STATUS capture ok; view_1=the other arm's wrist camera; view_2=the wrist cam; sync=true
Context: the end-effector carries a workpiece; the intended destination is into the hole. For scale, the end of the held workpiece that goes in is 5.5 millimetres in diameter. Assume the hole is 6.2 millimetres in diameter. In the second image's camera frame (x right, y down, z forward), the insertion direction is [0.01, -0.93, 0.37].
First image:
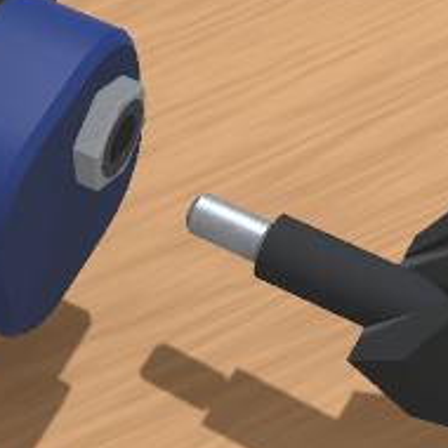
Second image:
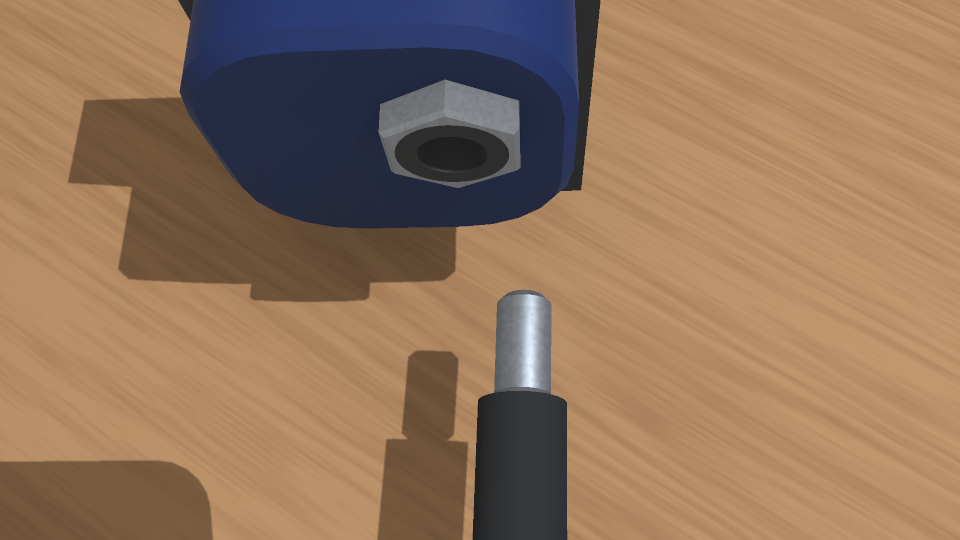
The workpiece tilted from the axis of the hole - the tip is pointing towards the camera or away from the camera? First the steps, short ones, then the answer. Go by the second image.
Tip at [524, 296]
20 mm back along its center line: [520, 498]
If it were straight, that would be at [527, 499]
The difference has a component of 0.8 px towards the camera
At about 1.42 px/mm, that's 0.8 / 1.42 = 0.6 mm
Its back end leans asin(0.6 / 20) = 2° that way, so its tip points away from the camera
So: away

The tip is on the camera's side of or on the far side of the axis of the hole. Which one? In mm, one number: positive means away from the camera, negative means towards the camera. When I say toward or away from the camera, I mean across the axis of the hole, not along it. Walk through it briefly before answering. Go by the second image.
The second image: tip at [524, 296], hole at [452, 155]
The first image: tip at [193, 210], hole at [122, 138]
Let g be the gap along the axis, d the offset away from the second image's camera, and s the offset to the right in the second image
s ≈ 6.7 mm
In the second image it looks 14.1 mm out along the axis: 0.87 g + 0.49 d - 0.02 s = 14.1
In the first image it looks 4.7 mm across the axis (down is positive): 0.56 d - 0.83 s = 4.7
Solving: g = 6.0 mm, d = 18.3 mm
So: 18.3
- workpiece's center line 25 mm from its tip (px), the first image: [372, 292]
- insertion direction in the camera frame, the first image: [-0.87, -0.42, 0.25]
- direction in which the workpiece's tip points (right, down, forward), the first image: [-0.86, -0.43, 0.28]
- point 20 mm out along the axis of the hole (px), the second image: [447, 385]
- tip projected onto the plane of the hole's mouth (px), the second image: [523, 240]
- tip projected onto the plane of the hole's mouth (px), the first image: [150, 191]
